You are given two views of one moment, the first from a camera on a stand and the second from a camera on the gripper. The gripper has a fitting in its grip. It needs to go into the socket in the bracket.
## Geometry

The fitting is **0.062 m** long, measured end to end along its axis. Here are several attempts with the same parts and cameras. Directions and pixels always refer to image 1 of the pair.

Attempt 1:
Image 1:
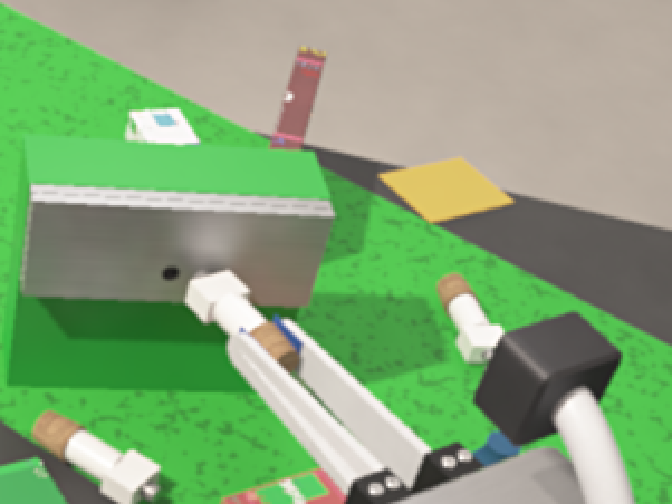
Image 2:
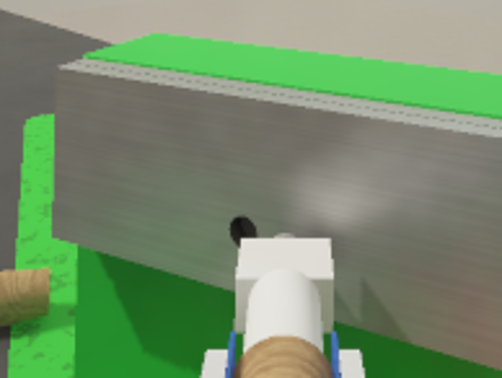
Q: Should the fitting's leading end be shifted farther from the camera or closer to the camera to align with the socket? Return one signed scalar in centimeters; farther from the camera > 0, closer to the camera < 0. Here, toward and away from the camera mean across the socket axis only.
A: -0.47
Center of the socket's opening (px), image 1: [170, 273]

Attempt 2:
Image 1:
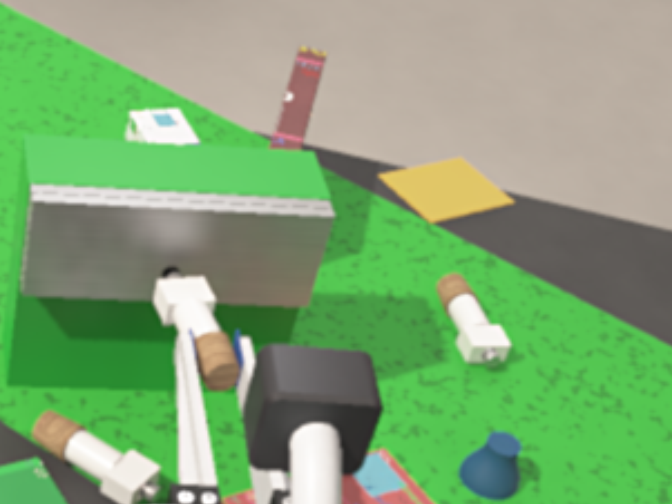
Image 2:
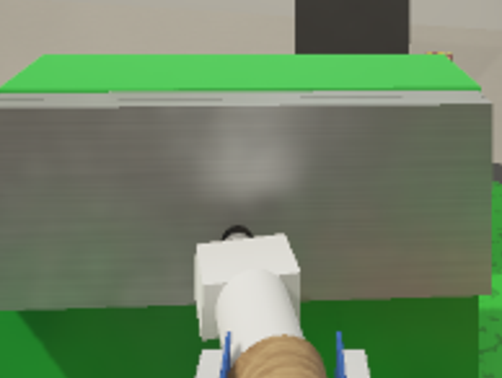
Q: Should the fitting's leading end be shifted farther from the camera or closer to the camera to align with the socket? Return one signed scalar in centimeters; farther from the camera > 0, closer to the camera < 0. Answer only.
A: +0.18
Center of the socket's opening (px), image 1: [170, 273]
